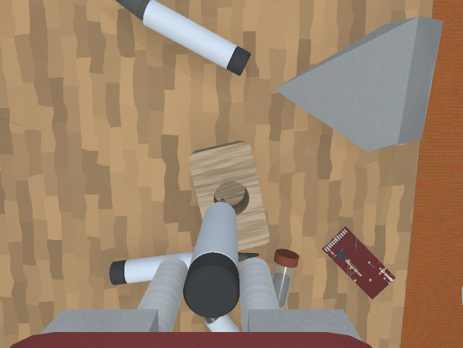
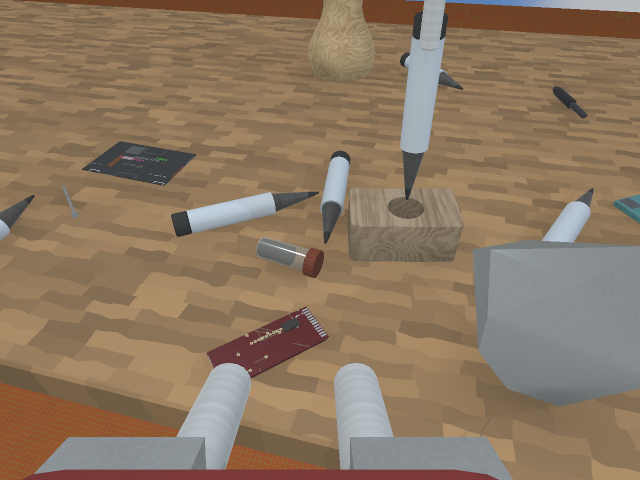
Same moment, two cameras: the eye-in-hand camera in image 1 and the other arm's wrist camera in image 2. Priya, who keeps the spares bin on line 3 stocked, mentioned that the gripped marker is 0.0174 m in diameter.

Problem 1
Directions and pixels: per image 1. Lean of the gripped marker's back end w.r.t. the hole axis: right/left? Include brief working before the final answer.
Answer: Leading end at [222, 199]
50 mm back along its center line: [219, 224]
If it were straight, that would be at [225, 222]
The difference has a component of 5.8 px left
At about 1.96 px/mm, that's 5.8 / 1.96 = 3.0 mm
Its back end leans asin(3.0 / 50) = 3° that way, so its leading end points right
So: left

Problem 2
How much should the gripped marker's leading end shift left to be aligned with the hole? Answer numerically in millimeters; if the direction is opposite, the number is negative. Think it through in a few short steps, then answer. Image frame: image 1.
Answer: Leading end at [222, 199], hole at [231, 198]
Gap along the axis ≈ 2.5 mm
Pushed straight in, it lands at [222, 198]
Its miss has a component of 9.2 px left
Scale that way ≈ 1.46 px/mm
Offset = 9.2 / 1.46 = 6.3 mm
So: -6.3

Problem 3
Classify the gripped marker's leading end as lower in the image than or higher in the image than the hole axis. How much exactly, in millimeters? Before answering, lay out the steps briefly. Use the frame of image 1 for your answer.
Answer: Leading end at [222, 199], hole at [231, 198]
Gap along the axis ≈ 2.5 mm
Pushed straight in, it lands at [222, 198]
Its miss has a component of 0.1 px down in the image
Scale that way ≈ 1.44 px/mm
Offset = 0.1 / 1.44 = 0.1 mm
So: 0.1 mm lower

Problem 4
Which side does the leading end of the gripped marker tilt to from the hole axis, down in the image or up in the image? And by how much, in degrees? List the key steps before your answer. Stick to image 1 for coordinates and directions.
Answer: Leading end at [222, 199]
50 mm back along its center line: [219, 224]
If it were straight, that would be at [225, 222]
The difference has a component of 2.1 px down in the image
At about 1.9 px/mm, that's 2.1 / 1.9 = 1.1 mm
Its back end leans asin(1.1 / 50) = 1° that way, so its leading end points up in the image
So: 1 degree up
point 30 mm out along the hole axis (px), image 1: [234, 210]
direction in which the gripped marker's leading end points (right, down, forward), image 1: [0.00, -0.17, 0.99]
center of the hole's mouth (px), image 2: [405, 207]
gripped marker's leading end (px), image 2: [406, 199]
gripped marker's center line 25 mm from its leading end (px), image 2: [411, 166]
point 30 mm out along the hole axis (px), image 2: [411, 169]
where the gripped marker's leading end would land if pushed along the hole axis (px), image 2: [406, 202]
